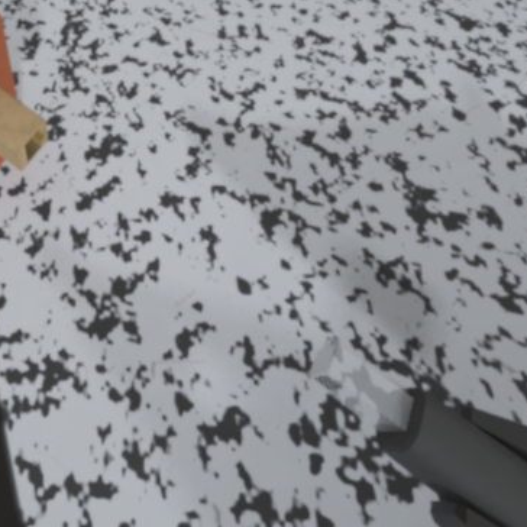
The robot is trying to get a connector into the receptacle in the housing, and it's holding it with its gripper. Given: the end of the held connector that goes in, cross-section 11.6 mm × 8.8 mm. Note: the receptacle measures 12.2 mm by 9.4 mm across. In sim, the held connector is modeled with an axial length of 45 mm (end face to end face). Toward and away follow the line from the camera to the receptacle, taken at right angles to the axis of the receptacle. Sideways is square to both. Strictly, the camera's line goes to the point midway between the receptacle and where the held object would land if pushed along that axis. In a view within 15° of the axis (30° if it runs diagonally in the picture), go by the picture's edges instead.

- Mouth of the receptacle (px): (33, 146)
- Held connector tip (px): (321, 360)
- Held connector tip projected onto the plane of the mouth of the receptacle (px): (33, 146)
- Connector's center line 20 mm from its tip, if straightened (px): (424, 436)

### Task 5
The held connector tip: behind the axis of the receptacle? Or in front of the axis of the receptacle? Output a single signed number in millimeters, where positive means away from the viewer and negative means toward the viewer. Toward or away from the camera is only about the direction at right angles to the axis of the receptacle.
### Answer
0.2

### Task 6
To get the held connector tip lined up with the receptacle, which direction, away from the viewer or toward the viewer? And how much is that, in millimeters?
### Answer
Toward, 0.2 mm
